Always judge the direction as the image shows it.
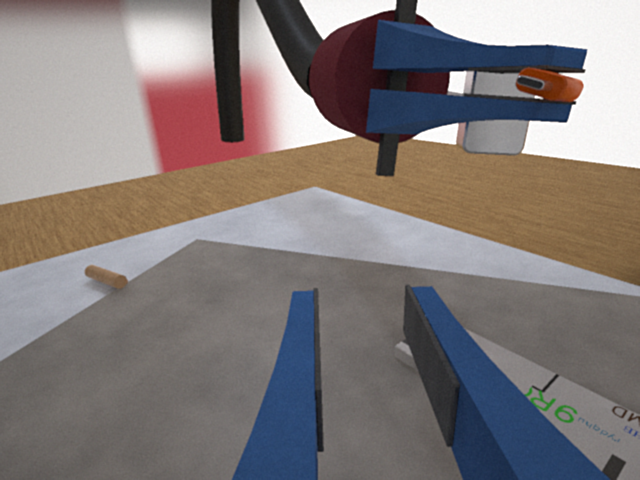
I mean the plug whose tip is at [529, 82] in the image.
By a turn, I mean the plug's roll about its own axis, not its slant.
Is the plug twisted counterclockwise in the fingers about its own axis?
no
